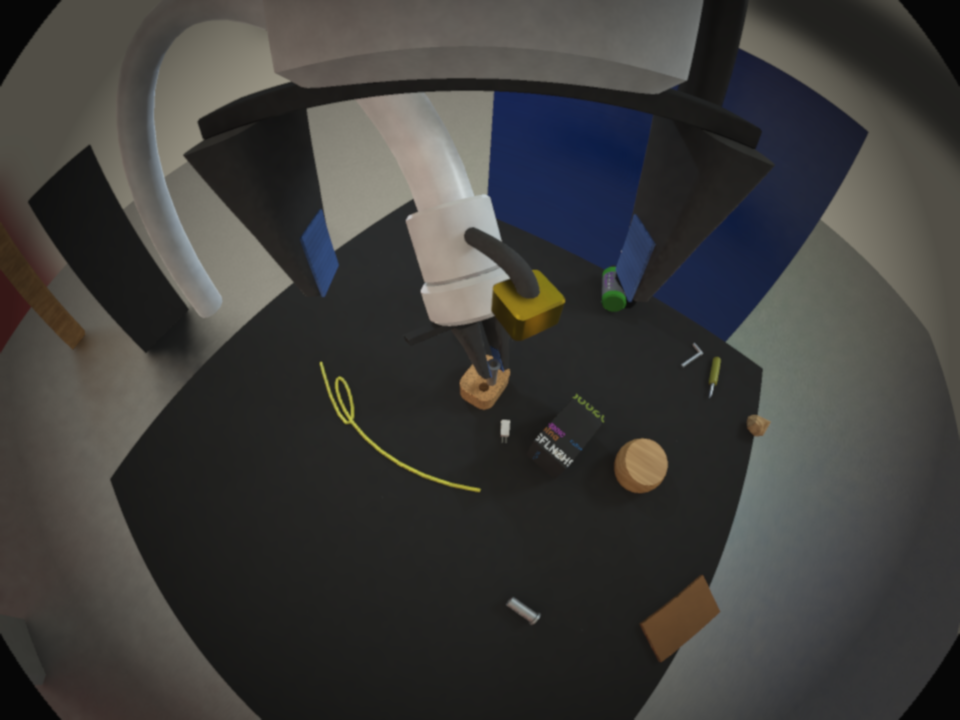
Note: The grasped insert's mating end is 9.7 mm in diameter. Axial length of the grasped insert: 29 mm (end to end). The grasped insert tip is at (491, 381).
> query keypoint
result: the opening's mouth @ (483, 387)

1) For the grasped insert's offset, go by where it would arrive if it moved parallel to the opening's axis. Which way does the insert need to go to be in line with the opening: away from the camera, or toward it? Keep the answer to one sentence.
It needs to go toward the camera.

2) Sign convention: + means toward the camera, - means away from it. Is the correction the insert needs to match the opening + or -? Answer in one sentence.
The correction is +.

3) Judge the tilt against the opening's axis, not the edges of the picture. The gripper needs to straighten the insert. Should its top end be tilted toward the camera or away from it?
toward

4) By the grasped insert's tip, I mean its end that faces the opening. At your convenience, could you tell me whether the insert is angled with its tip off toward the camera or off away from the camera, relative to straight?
Toward

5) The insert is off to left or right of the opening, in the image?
Right

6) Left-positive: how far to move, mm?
6.7 mm
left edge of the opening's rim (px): (478, 386)
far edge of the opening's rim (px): (484, 382)
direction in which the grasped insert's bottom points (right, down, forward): [-0.04, 0.60, 0.80]
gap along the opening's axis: 7.8 mm
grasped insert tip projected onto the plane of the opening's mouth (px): (490, 385)
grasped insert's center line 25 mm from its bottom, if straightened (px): (493, 368)
